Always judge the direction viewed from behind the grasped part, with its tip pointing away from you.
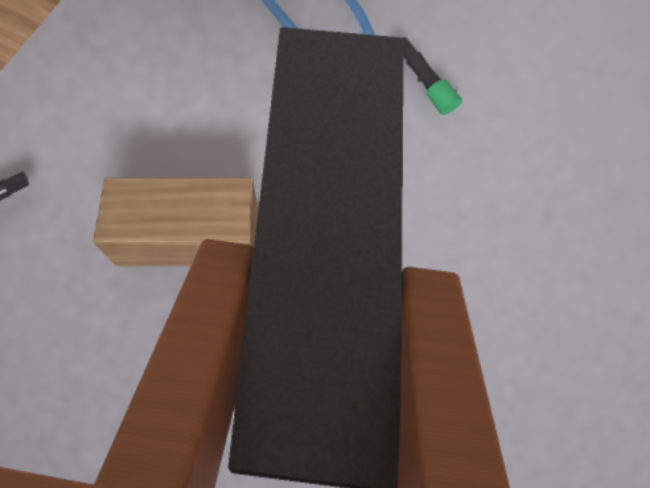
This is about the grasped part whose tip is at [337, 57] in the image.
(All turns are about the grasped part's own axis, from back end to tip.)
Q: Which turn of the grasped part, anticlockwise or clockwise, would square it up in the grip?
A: Anticlockwise
